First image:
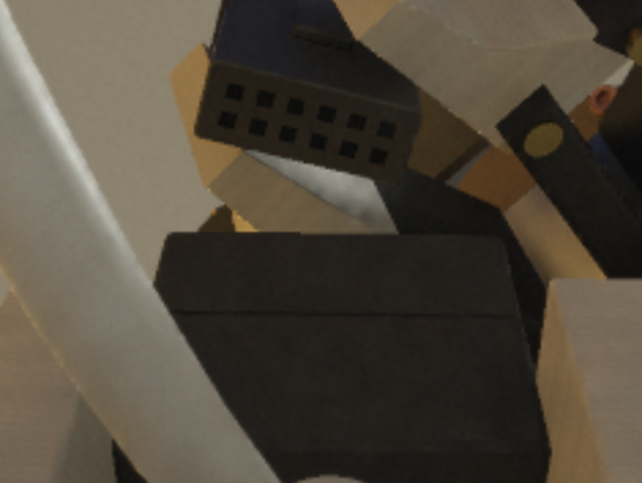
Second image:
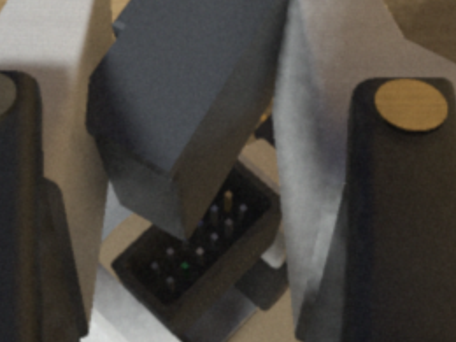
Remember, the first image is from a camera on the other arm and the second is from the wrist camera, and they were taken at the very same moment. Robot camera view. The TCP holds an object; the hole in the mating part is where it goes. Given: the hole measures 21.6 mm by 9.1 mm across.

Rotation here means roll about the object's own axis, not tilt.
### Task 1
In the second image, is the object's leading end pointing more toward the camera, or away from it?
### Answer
away

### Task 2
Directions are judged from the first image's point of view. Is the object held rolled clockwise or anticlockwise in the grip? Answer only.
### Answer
anticlockwise

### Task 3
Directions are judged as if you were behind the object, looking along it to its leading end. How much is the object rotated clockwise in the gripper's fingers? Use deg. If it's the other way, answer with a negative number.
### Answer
29.4

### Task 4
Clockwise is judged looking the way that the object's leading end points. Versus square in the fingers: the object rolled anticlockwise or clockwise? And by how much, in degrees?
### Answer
clockwise, 29.4°
